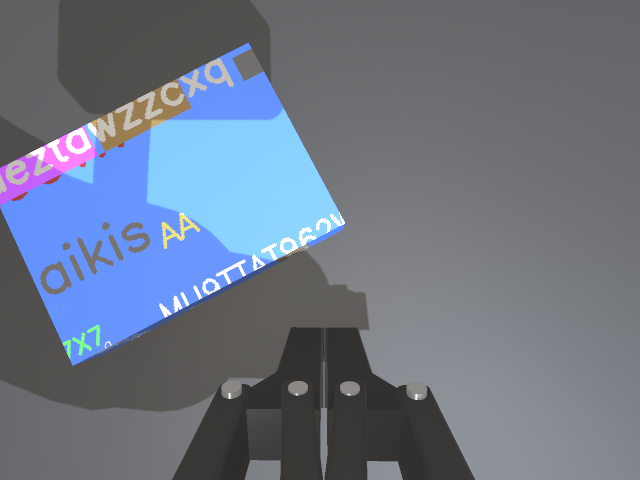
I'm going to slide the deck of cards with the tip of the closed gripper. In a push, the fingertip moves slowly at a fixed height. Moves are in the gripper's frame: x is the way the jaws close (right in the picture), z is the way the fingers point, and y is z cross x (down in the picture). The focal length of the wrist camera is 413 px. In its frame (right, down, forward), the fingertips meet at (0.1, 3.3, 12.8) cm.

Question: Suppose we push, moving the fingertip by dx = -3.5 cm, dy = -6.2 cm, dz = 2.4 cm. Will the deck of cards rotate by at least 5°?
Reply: Yes.

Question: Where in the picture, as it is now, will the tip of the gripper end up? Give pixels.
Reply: (215, 138)

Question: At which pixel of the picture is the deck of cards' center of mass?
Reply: (174, 204)

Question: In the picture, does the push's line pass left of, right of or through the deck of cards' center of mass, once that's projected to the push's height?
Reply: Right of it

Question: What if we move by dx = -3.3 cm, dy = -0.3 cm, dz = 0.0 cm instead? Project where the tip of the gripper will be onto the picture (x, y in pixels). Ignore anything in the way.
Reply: (215, 338)

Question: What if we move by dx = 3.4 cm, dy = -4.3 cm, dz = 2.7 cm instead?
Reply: (422, 196)

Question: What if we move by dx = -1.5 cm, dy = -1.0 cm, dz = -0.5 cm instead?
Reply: (273, 327)
